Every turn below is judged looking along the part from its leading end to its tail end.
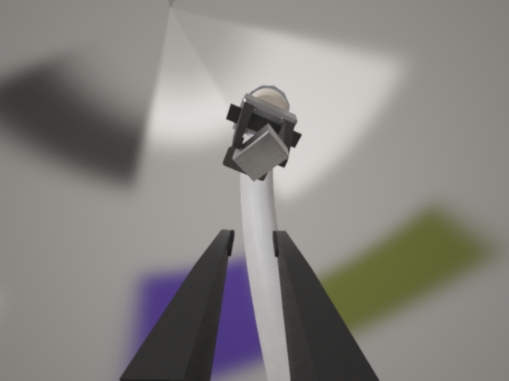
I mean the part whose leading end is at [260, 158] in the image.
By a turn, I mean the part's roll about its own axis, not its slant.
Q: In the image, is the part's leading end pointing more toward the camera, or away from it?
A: toward

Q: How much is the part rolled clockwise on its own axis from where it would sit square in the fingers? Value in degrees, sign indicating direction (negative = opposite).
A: 28.9
